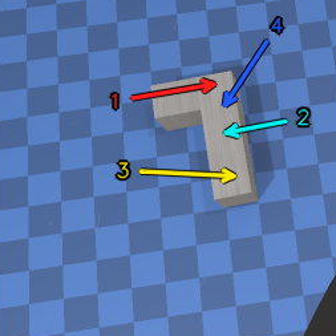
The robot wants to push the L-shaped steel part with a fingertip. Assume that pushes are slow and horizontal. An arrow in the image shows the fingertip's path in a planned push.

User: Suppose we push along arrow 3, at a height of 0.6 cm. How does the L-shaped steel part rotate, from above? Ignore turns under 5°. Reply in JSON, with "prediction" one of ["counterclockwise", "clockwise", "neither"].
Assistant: {"prediction": "counterclockwise"}
